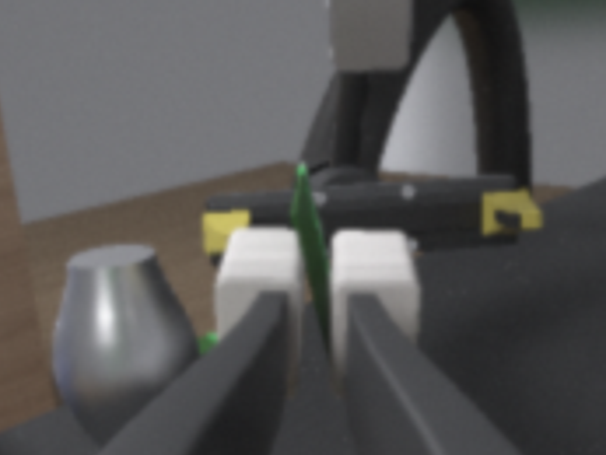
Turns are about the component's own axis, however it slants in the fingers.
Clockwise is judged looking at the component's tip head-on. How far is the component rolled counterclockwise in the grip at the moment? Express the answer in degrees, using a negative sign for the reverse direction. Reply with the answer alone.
-15
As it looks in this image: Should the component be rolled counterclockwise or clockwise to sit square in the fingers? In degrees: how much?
15° clockwise
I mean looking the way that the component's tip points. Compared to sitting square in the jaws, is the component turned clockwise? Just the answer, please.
no
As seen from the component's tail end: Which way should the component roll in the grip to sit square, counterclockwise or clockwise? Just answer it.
clockwise
